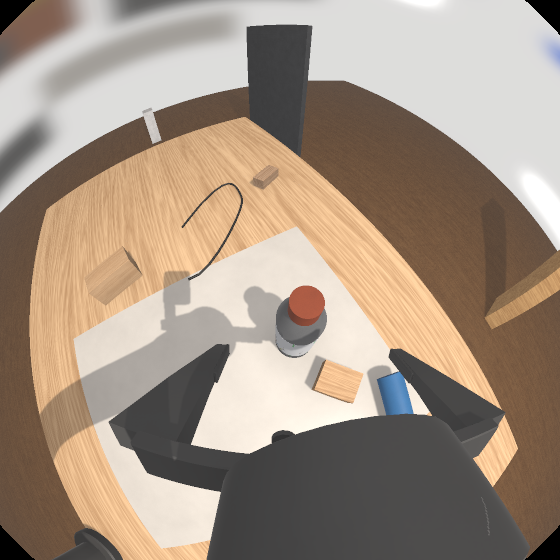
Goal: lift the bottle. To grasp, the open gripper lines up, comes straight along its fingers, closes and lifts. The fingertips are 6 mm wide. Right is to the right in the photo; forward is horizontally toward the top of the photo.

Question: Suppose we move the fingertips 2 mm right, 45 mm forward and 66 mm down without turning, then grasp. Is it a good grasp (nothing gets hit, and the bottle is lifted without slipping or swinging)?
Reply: Yes

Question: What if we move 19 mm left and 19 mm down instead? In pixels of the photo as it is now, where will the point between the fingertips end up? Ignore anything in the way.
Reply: (277, 359)

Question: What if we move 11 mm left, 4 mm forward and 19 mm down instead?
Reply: (290, 352)

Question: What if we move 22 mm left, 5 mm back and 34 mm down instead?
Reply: (272, 370)

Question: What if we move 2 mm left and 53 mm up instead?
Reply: (334, 323)

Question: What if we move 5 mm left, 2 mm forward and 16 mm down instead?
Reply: (300, 355)

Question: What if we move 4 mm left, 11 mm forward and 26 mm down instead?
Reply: (300, 344)

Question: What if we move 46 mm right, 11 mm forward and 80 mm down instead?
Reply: (348, 356)

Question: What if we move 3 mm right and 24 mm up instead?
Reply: (328, 343)
